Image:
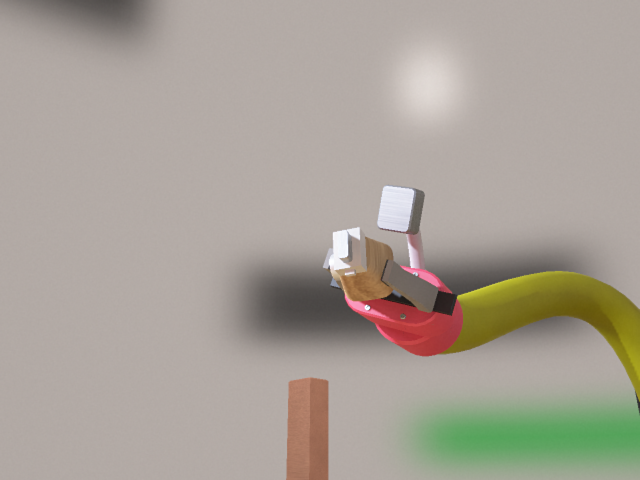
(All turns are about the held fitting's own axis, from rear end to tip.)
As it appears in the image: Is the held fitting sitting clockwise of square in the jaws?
No
